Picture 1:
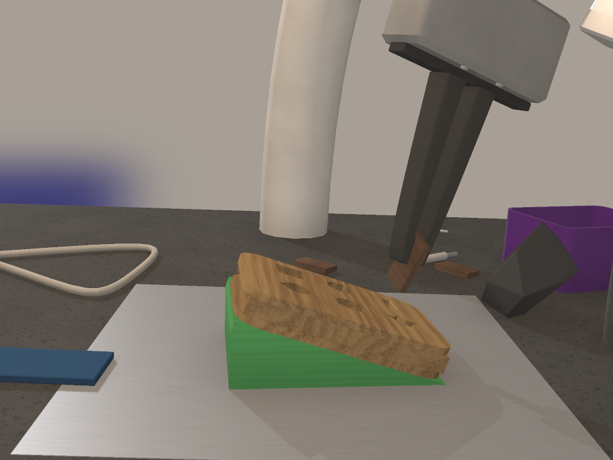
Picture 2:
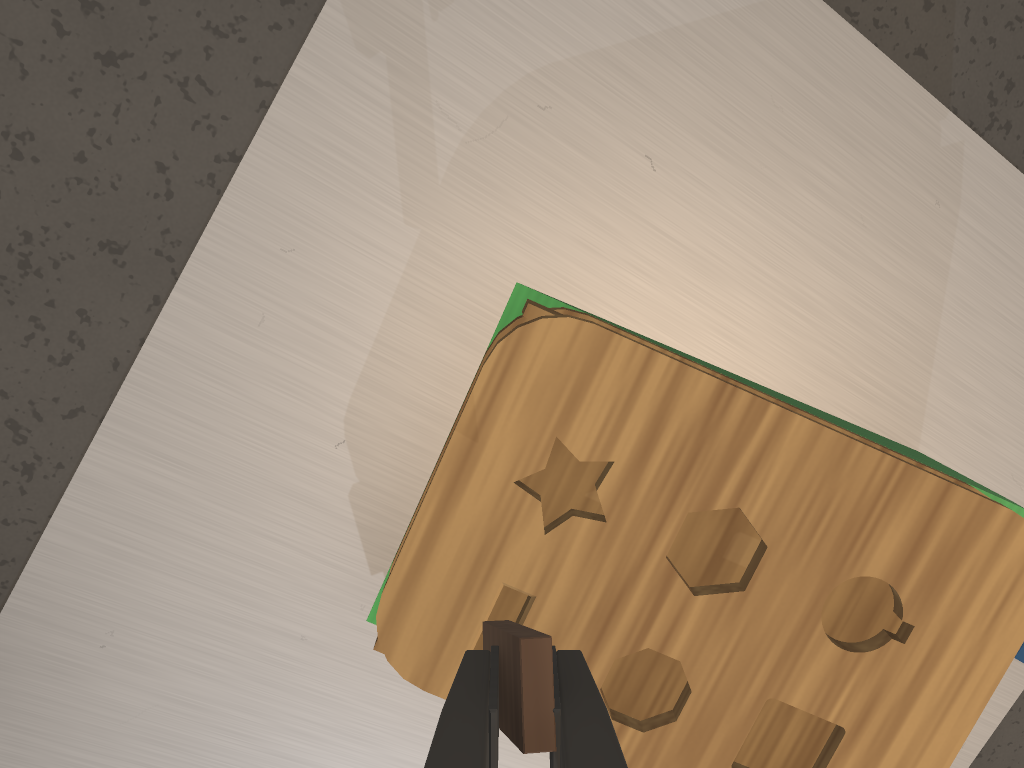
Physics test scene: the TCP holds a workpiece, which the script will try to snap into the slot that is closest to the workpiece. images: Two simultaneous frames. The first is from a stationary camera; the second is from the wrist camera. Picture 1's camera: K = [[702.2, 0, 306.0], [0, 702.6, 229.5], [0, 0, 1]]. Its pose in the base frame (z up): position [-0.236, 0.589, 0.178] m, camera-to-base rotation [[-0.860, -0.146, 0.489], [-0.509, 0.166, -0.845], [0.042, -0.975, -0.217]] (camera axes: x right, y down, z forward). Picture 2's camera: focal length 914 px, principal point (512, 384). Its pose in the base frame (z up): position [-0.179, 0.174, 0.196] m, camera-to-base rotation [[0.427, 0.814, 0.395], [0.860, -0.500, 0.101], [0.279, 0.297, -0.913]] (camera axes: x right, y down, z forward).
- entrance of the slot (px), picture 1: (388, 303)
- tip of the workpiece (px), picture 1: (395, 283)
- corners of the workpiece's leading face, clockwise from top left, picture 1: (386, 274), (393, 274), (405, 292), (398, 292)
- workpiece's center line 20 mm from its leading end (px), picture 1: (408, 261)
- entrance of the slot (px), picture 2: (499, 630)
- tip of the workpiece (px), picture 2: (496, 666)
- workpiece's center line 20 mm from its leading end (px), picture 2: (515, 679)
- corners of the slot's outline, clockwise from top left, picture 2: (503, 586), (531, 598), (495, 672), (468, 661)
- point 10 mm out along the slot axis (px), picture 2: (499, 651)
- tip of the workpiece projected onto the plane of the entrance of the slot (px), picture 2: (497, 634)
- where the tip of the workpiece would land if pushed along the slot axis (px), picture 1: (388, 302)
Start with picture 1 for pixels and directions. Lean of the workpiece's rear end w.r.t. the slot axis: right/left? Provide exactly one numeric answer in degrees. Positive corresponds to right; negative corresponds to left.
7
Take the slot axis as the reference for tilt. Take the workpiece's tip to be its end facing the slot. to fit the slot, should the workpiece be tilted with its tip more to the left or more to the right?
right
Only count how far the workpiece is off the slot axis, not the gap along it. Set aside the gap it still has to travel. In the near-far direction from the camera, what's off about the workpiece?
It's too far from the camera.
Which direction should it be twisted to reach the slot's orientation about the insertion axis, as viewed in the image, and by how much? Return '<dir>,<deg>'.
clockwise,24
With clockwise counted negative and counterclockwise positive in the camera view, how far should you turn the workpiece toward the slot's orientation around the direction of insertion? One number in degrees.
-24°
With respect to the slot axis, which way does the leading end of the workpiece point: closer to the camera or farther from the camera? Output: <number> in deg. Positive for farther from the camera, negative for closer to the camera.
23
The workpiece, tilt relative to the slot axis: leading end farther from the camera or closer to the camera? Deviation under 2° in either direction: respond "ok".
farther
